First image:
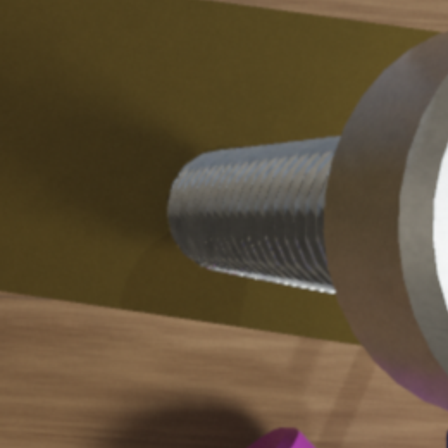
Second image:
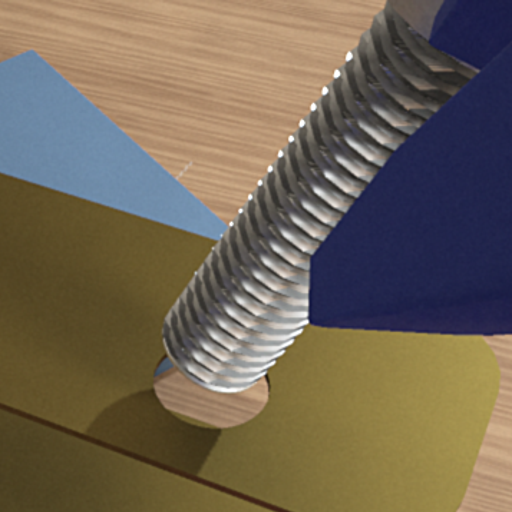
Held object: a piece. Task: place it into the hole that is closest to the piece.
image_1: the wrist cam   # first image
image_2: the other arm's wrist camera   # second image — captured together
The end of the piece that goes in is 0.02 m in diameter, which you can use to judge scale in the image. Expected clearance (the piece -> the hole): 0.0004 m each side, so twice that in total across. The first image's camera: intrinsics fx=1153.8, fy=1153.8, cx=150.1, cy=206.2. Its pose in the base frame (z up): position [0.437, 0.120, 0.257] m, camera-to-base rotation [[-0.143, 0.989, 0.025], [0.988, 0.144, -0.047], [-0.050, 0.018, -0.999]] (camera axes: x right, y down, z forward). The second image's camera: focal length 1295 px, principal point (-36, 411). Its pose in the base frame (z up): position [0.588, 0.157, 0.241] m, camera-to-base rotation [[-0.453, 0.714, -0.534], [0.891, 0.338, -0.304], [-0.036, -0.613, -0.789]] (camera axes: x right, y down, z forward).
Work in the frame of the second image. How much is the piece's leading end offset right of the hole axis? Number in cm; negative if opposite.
-0.10

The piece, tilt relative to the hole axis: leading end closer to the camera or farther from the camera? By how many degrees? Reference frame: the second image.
Farther, 0.9°

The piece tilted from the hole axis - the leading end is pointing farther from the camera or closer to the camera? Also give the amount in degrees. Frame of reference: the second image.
Farther, 0.9°

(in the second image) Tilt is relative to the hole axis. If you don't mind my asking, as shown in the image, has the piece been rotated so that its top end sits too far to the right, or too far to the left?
Its top end sits 18.8° too far to the right.

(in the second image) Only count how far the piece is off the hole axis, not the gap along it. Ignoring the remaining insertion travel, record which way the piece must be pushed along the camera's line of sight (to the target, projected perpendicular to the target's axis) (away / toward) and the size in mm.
Away, 0.7 mm
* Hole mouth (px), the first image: (227, 205)
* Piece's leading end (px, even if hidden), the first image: (222, 211)
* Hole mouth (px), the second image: (211, 382)
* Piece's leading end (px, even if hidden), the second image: (211, 348)
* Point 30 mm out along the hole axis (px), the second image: (232, 265)
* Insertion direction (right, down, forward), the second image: [0.04, 0.61, 0.79]
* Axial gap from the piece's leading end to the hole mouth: 0.99 cm
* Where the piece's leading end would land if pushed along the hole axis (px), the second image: (205, 384)
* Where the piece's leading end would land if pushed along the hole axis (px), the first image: (221, 209)

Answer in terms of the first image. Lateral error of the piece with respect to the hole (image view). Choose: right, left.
Left

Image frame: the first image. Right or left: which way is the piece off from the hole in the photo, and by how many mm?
Left, 0.9 mm
